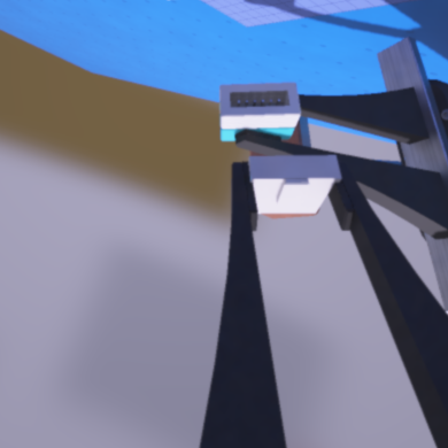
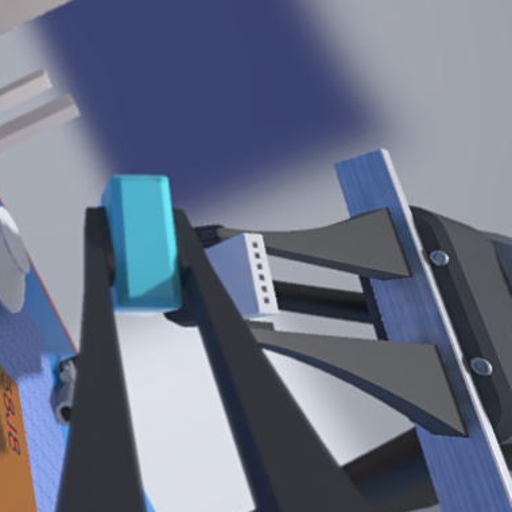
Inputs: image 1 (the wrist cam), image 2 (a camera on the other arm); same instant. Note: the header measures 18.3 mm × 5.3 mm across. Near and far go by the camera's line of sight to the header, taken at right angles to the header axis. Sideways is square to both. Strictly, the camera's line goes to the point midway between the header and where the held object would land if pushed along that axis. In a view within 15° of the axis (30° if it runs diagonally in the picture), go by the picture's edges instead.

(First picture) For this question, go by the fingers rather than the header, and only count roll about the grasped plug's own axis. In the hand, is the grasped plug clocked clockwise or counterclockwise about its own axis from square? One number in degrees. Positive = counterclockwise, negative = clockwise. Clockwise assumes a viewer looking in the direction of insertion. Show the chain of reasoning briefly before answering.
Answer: Across its leading end, its midline runs from [245, 204] to [313, 203]
Square in the fingers, that would run from [245, 204] to [313, 203]
So it's rolled about 0°
Answer: 0

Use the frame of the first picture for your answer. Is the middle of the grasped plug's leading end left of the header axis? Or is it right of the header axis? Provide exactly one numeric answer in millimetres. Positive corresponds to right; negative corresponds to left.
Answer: 14.2

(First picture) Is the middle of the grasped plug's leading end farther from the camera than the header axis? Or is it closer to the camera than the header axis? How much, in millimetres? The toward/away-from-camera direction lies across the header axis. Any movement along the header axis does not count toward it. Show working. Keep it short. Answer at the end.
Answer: Leading end at [279, 204], header at [259, 98]
Gap along the axis ≈ 3.9 mm
Pushed straight in, it lands at [277, 207]
Its miss has a component of 95.6 px closer to the camera
Scale that way ≈ 3.24 px/mm
Offset = 95.6 / 3.24 = 29.5 mm
Answer: 29.5 mm closer

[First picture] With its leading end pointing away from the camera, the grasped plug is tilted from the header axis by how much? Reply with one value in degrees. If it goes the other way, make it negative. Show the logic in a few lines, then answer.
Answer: Leading end at [279, 204]
20 mm back along its center line: [292, 172]
If it were straight, that would be at [290, 186]
The difference has a component of 14.5 px farther from the camera
At about 4.32 px/mm, that's 14.5 / 4.32 = 3.4 mm
Its tail end leans asin(3.4 / 20) = 10° that way, so its leading end points closer to the camera
Answer: -10

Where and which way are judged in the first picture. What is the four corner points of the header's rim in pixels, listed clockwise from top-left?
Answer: [229, 92], [287, 90], [290, 105], [230, 107]

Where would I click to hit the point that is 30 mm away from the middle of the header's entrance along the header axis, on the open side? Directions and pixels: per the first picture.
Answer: [269, 48]

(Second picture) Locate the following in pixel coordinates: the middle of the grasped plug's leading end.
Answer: [260, 271]

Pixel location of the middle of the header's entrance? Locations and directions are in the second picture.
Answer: [123, 257]

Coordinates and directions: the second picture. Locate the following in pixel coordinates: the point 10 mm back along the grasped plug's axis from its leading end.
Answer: [237, 279]

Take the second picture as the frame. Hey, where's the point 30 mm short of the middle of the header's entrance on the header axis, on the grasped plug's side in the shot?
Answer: [104, 275]

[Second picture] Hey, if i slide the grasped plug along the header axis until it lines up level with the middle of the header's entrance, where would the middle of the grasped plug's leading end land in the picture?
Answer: [268, 269]

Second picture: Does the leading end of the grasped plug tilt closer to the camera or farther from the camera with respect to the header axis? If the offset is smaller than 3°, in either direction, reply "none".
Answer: Farther

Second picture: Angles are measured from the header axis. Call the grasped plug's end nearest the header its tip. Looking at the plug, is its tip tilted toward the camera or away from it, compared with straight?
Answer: away
